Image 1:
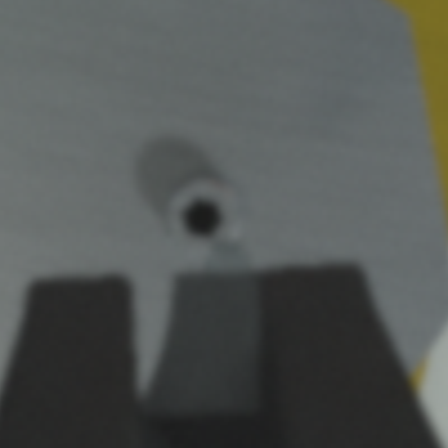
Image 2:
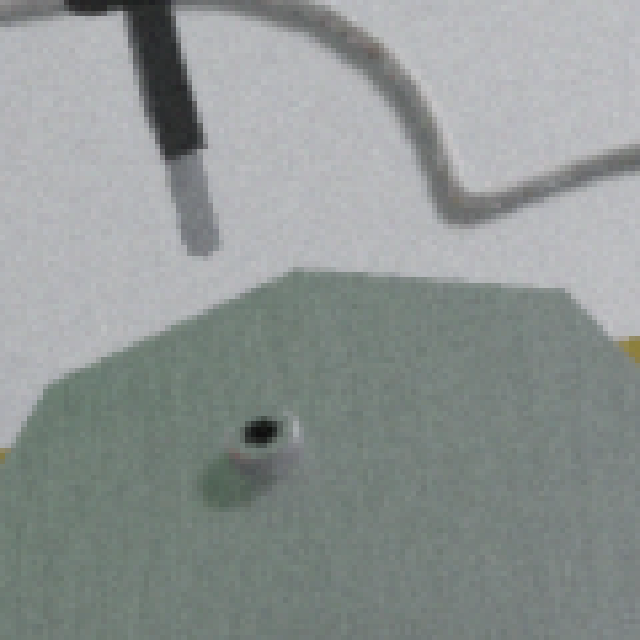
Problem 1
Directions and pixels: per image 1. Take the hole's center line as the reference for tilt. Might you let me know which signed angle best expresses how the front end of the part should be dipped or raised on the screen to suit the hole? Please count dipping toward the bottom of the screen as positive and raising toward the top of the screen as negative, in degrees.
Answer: +2°

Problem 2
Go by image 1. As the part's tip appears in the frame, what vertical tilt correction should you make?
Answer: Tip tilted down

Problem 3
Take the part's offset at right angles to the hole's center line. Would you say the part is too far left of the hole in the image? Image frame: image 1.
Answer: No

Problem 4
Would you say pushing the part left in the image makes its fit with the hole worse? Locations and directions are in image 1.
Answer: No

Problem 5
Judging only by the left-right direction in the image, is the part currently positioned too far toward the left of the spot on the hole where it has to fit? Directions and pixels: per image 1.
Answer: No

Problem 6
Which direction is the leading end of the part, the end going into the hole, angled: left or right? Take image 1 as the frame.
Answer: right
